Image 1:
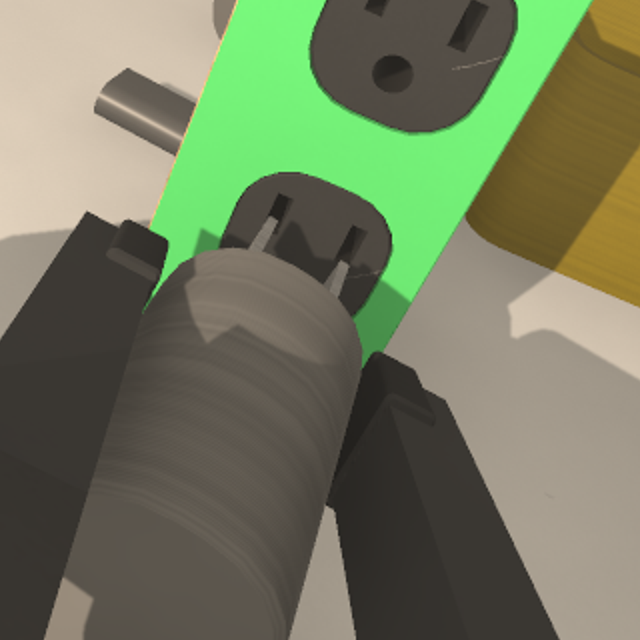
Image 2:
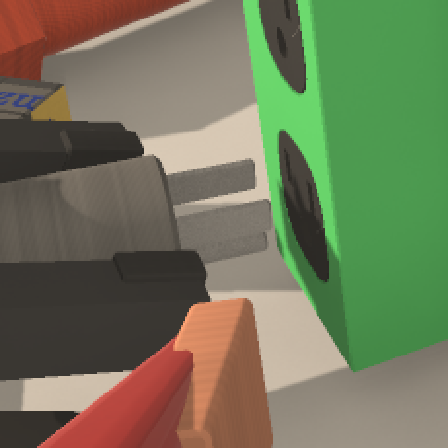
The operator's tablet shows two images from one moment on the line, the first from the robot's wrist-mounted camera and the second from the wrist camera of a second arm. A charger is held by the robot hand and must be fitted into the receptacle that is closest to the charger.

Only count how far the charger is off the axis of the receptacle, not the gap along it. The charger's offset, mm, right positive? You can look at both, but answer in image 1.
-1.8 mm
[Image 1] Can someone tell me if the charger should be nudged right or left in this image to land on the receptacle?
It should be nudged right.
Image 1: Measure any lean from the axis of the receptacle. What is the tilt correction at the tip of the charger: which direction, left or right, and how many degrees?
Left, 5°
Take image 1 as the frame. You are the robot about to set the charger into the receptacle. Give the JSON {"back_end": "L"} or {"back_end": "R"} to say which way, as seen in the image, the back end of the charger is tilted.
{"back_end": "L"}
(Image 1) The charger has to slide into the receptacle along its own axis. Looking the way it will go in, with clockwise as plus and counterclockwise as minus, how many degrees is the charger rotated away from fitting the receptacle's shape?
+7°
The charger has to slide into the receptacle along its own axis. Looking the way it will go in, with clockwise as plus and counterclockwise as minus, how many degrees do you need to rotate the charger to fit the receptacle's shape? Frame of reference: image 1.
-7°
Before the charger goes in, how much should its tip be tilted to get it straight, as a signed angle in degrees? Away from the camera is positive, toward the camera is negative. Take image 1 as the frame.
-3°
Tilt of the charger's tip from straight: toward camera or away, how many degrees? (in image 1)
Away, 3°
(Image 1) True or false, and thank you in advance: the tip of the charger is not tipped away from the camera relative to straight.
False
